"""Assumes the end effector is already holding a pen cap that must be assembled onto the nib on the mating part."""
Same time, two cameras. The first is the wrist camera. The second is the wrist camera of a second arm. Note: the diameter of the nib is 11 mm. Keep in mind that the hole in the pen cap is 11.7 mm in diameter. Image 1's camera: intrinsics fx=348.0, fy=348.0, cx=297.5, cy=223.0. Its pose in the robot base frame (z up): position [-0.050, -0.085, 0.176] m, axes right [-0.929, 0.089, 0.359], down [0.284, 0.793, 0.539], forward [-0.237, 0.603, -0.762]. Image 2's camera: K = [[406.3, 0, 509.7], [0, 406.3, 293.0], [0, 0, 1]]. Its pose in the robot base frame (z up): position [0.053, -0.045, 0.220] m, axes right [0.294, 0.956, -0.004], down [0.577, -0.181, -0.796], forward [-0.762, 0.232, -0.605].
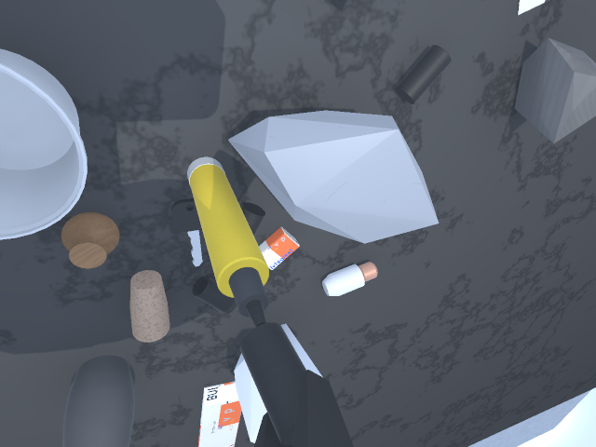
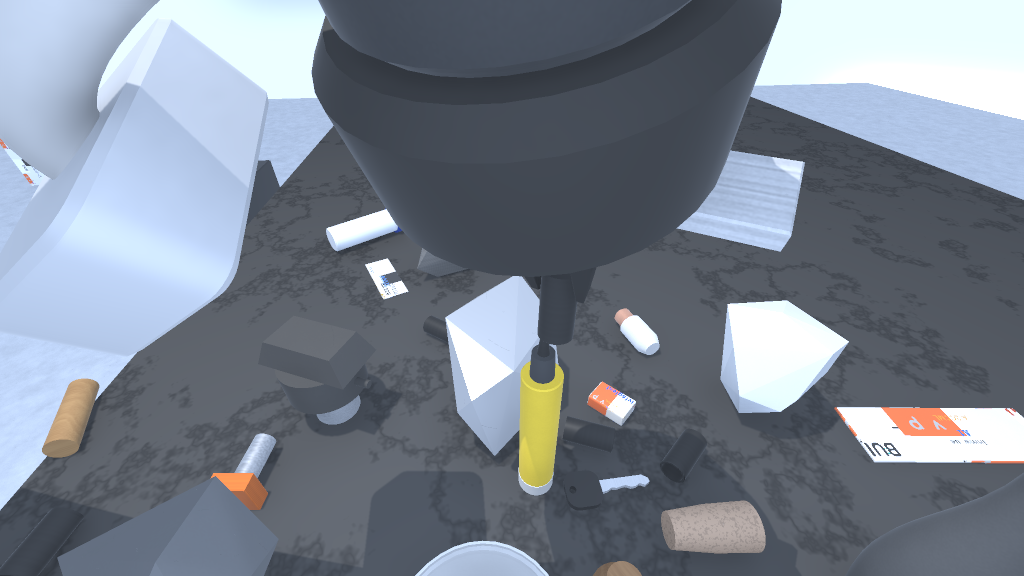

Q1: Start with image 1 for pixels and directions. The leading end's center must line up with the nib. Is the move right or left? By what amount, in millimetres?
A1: 1.2 mm right
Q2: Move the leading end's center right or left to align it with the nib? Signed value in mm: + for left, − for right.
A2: -1.2
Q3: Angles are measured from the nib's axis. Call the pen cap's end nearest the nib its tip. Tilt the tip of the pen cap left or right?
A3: Right
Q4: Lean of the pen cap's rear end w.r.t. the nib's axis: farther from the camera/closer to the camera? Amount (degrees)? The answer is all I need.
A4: 4.1 degrees farther
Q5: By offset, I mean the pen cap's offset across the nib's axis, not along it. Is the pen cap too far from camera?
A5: Yes
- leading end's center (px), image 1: (261, 338)
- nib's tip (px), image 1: (261, 326)
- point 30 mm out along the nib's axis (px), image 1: (296, 423)
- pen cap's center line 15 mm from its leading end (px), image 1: (282, 380)
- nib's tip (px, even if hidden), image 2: (544, 337)
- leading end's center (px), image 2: (555, 334)
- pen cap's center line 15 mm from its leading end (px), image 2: (558, 302)
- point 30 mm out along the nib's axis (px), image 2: (548, 274)
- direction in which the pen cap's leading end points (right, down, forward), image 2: [-0.02, 0.87, 0.50]
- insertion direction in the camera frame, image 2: [0.00, 0.80, 0.61]
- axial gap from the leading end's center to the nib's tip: 1.0 mm
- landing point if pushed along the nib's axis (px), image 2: (554, 336)
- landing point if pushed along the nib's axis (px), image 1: (260, 335)
